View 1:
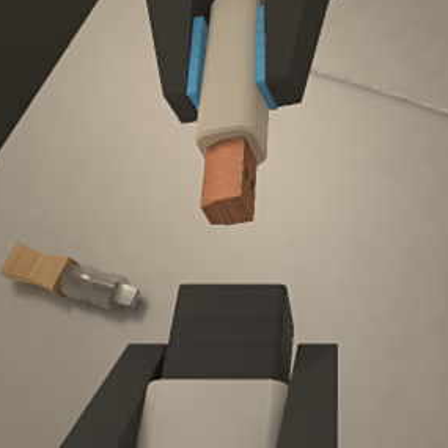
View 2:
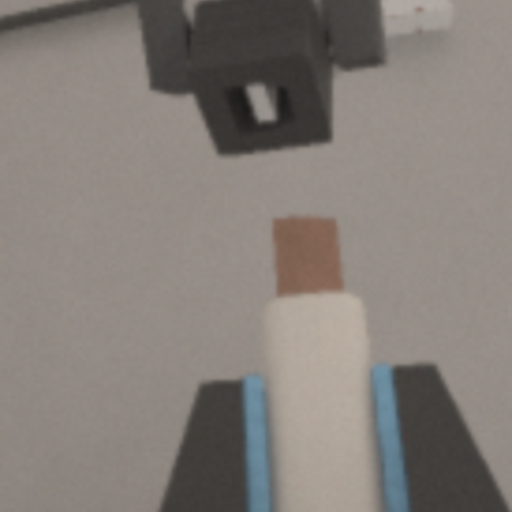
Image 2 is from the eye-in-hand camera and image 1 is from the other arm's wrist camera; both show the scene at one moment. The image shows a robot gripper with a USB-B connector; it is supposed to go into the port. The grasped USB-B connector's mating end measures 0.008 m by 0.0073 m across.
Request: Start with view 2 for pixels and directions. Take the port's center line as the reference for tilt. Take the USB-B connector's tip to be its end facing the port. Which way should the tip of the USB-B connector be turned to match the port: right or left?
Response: Right
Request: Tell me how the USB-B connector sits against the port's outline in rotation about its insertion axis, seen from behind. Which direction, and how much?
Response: Clockwise, 10 degrees
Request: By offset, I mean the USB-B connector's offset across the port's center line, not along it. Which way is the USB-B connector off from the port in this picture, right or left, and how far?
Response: Right, 6.1 mm
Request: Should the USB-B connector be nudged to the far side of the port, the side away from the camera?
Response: No
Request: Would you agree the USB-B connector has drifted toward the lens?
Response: No
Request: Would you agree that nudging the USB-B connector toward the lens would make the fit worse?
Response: No
